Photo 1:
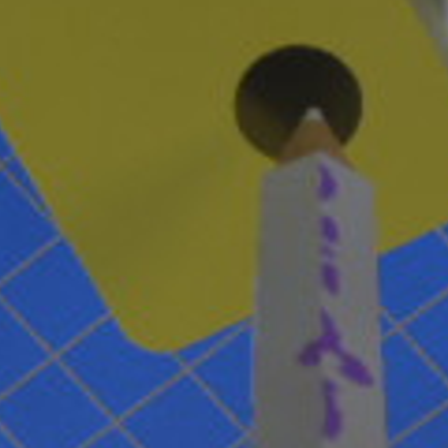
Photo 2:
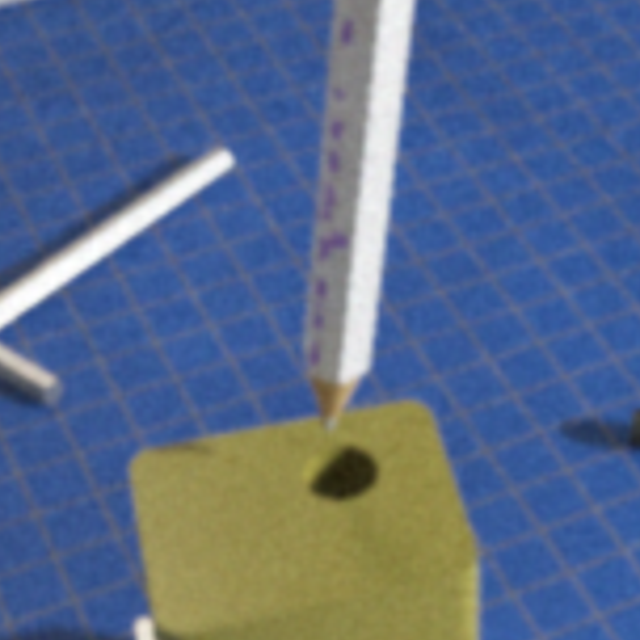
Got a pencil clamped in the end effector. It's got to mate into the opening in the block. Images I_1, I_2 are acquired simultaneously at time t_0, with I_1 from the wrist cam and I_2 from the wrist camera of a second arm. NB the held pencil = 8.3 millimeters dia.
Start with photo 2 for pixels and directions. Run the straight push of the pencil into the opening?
No. Swing the pencil's rear end 6° left and 5° to the far side, pivoting on its leading end. Shift the pencil 1.4 mm right and 1.2 mm to the near side. Then push it straight in.
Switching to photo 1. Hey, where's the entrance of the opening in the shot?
[298, 105]
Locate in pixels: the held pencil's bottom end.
[313, 113]
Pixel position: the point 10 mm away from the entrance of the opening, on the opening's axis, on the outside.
[305, 153]
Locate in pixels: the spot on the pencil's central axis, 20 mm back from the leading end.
[314, 259]
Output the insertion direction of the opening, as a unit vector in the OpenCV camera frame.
[0.13, -0.28, 0.95]
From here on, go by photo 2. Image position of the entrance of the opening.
[341, 472]
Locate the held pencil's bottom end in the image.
[327, 429]
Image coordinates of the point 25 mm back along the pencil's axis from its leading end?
[342, 291]
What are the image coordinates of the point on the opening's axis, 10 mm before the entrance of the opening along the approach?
[338, 416]
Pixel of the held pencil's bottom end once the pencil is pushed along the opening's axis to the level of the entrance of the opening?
[330, 466]
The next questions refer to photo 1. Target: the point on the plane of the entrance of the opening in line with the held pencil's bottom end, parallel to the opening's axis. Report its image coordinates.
[308, 83]
